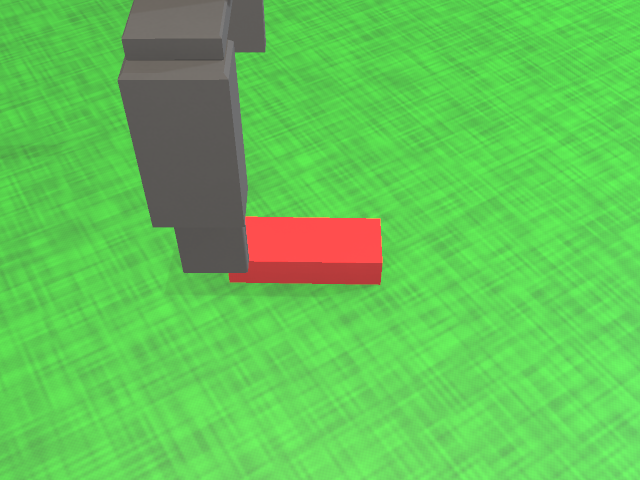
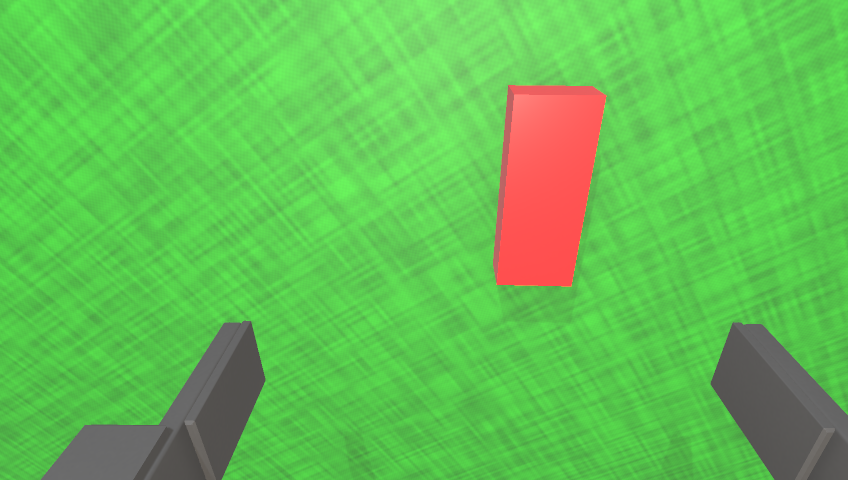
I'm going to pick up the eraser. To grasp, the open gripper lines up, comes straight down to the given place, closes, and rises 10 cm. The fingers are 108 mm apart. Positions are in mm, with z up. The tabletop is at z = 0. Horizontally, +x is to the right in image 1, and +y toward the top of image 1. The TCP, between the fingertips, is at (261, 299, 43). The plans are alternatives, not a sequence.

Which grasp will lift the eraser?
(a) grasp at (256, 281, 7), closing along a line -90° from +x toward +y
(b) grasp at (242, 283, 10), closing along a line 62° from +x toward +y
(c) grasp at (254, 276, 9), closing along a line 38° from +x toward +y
(a)

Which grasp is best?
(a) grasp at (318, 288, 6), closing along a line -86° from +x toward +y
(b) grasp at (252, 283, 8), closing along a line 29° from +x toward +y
(a)

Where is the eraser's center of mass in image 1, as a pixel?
(305, 250)

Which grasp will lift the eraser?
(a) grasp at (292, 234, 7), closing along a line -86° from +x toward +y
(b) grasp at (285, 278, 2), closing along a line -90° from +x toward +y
(b)

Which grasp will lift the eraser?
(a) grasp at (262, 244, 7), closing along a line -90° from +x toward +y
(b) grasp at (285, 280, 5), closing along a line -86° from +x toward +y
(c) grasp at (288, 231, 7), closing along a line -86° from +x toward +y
(b)

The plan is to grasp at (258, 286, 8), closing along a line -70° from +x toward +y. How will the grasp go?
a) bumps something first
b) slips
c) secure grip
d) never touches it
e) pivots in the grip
c

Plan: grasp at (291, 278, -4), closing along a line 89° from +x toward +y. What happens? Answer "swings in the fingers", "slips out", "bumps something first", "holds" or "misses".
bumps something first
